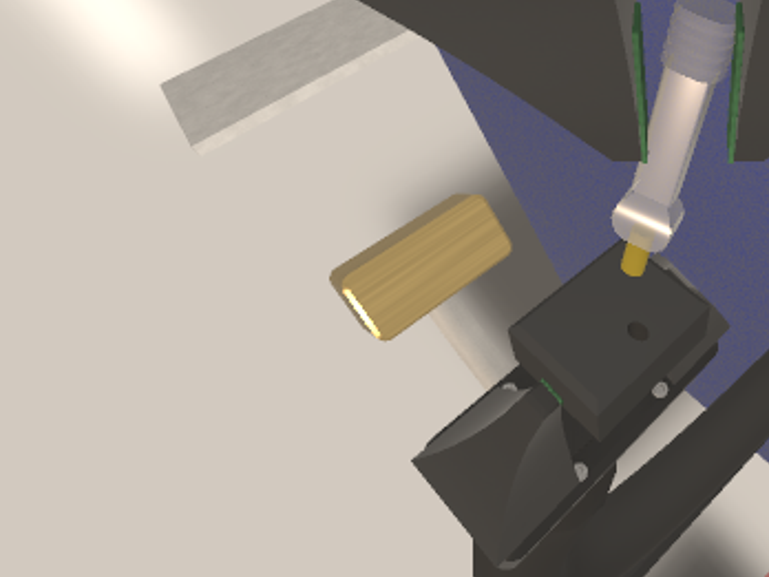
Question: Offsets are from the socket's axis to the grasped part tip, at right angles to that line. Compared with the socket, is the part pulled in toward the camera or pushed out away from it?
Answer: Pushed out
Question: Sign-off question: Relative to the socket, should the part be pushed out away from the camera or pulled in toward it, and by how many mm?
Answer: In toward the camera, 2.9 mm
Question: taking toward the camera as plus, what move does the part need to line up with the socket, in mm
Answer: +2.9 mm
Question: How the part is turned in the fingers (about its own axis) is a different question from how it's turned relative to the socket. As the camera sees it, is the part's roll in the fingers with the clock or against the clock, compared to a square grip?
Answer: with the clock
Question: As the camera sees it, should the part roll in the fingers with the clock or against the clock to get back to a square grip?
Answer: against the clock
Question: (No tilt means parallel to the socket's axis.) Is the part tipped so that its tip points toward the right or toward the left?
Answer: Its tip points toward the left.
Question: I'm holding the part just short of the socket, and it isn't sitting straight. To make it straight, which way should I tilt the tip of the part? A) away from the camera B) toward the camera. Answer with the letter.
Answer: A
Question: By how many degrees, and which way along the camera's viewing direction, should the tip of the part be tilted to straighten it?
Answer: 6° away from the camera
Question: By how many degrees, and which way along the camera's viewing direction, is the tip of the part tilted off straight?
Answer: 6° toward the camera
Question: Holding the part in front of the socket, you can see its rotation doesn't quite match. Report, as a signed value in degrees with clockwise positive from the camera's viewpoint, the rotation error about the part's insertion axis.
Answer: -20 degrees
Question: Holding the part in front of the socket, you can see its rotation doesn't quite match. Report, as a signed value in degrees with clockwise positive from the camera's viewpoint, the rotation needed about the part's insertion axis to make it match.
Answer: +20 degrees
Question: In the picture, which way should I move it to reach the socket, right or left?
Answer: right
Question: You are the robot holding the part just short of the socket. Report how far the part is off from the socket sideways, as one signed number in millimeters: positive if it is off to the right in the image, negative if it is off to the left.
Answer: -1.5 mm
